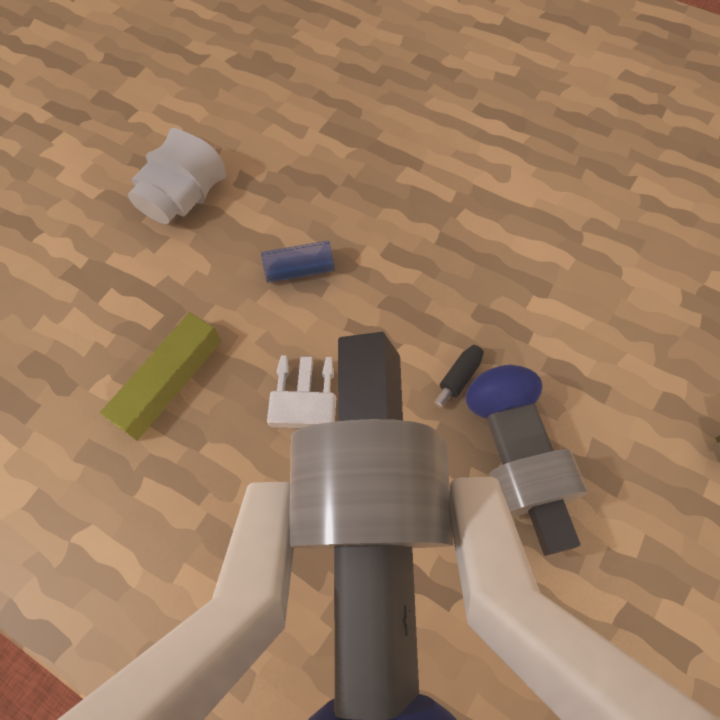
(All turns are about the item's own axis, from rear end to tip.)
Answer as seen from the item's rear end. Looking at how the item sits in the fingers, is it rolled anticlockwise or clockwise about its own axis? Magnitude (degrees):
anticlockwise, 15°
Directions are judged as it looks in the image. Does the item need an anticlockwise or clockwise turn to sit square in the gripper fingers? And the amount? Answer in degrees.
clockwise, 15°
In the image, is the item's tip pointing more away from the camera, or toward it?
away
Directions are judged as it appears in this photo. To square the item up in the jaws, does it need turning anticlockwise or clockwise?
clockwise
